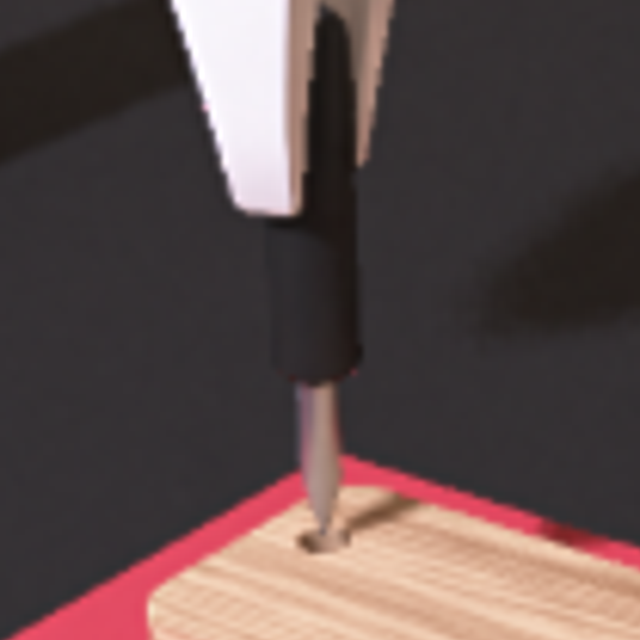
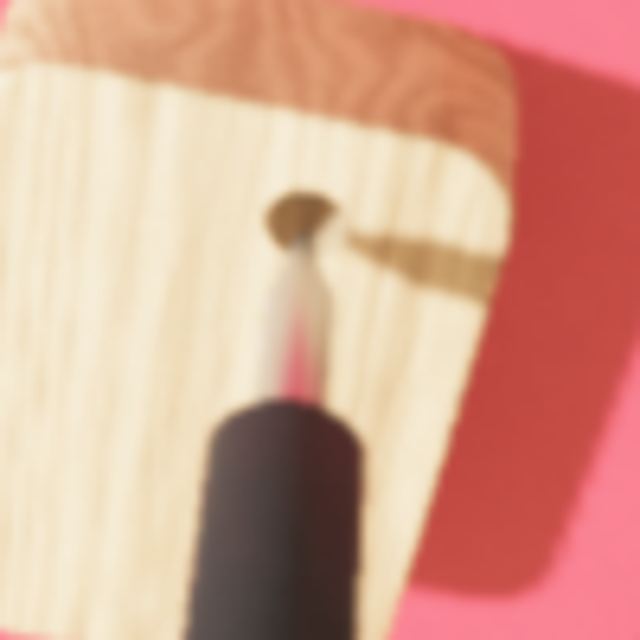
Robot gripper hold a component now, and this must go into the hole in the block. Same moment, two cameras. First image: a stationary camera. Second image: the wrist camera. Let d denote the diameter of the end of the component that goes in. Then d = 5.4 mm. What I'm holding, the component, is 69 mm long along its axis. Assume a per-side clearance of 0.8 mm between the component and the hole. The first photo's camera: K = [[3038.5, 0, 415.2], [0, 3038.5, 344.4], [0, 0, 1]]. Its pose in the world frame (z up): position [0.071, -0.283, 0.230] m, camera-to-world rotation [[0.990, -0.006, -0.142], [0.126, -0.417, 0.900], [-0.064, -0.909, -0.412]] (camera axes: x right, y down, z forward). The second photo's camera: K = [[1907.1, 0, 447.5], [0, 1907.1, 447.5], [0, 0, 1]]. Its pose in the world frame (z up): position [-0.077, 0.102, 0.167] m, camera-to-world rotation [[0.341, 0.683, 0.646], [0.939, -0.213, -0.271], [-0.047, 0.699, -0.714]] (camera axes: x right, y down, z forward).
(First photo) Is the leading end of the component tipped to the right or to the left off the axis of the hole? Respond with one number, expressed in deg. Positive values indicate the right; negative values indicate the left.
-2
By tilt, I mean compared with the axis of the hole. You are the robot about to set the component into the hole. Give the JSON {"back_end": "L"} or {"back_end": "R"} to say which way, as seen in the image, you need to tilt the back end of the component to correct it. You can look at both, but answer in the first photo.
{"back_end": "L"}
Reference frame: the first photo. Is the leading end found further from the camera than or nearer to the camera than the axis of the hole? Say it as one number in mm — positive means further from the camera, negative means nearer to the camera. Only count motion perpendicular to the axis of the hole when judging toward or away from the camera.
-0.1
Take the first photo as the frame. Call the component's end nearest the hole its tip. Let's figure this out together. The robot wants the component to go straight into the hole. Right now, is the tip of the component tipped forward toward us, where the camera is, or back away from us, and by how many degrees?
Forward toward us, 2 degrees.
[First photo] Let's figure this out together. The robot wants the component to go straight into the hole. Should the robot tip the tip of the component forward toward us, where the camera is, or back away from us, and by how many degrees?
Back away from us, 2 degrees.
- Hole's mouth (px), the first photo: x=323, y=540
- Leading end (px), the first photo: x=324, y=533
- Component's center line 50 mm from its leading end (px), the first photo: x=307, y=163
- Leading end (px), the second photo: x=306, y=235
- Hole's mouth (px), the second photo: x=307, y=224
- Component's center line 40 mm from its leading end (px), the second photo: x=270, y=635
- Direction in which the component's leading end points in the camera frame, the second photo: [0.00, -0.71, 0.70]
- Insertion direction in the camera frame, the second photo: [0.05, -0.70, 0.71]
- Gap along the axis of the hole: 1.1 mm
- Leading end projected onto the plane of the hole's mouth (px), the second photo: x=307, y=227
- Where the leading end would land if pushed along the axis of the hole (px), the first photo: x=325, y=541
